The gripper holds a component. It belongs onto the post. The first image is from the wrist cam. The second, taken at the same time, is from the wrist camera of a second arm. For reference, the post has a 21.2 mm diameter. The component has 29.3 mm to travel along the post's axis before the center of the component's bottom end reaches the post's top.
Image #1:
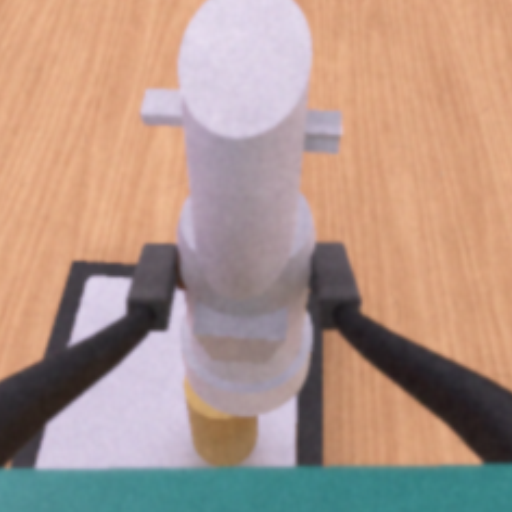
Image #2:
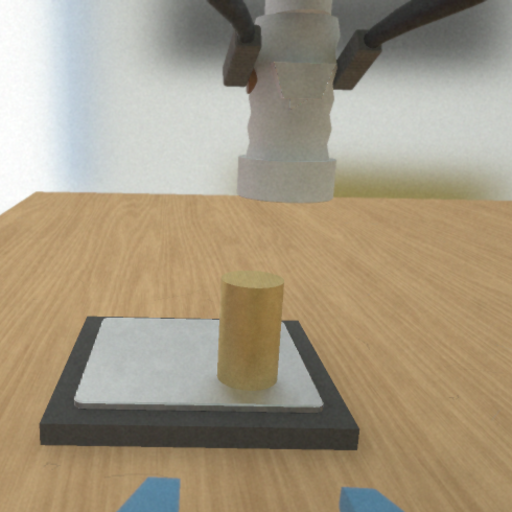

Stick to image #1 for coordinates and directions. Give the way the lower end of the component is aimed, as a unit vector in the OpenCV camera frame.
[-0.01, 0.65, 0.76]

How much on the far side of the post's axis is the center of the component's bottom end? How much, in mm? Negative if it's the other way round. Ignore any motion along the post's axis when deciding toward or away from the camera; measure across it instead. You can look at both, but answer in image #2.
-6.0

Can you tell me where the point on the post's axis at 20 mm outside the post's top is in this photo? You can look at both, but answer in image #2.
(255, 220)

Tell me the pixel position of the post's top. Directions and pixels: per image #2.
(252, 278)

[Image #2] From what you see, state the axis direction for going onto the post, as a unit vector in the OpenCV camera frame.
[-0.03, 0.97, 0.25]

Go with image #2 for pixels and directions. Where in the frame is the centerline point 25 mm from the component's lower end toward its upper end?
(289, 113)

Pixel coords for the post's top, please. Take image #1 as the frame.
(221, 382)

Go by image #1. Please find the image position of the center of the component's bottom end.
(246, 356)

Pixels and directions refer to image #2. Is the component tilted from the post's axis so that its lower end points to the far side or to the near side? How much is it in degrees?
0 degrees

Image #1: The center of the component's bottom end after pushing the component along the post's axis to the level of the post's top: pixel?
(246, 409)

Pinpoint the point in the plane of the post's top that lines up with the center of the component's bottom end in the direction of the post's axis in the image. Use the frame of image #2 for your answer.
(278, 285)

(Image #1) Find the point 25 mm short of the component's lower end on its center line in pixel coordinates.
(246, 298)

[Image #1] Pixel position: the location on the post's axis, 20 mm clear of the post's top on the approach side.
(219, 347)

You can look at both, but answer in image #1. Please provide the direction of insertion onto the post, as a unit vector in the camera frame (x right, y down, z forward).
[-0.01, 0.65, 0.76]

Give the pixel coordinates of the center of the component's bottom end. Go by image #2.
(284, 196)
